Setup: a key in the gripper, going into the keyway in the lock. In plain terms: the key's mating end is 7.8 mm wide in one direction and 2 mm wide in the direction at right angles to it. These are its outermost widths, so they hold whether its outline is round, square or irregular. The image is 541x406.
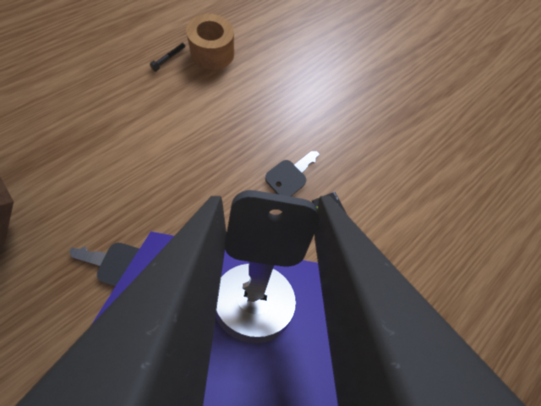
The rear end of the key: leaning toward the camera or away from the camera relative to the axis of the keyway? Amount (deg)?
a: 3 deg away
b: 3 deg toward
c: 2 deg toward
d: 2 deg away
d

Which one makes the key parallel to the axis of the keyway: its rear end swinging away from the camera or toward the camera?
Toward

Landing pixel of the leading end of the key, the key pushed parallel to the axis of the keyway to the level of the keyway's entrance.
(249, 302)

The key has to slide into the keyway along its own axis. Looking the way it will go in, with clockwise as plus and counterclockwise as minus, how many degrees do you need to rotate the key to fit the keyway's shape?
+5°

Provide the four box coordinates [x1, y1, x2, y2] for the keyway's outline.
[243, 290, 267, 301]

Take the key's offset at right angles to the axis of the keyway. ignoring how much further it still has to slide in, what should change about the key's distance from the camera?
make it farther

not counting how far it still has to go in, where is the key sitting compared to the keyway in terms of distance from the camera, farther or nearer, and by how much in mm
nearer, 3.1 mm

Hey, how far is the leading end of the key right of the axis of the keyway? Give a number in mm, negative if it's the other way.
-1.5

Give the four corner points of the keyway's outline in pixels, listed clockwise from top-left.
(244, 290), (267, 295), (266, 301), (243, 297)

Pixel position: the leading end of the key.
(250, 299)

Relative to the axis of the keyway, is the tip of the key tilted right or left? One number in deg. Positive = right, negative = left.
-2

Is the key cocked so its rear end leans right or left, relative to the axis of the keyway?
Right

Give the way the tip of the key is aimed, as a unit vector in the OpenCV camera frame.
[-0.21, 0.79, 0.58]

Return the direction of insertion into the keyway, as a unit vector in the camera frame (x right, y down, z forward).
[-0.17, 0.78, 0.60]

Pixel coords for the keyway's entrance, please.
(255, 296)

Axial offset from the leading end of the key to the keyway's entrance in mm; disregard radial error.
2.0 mm
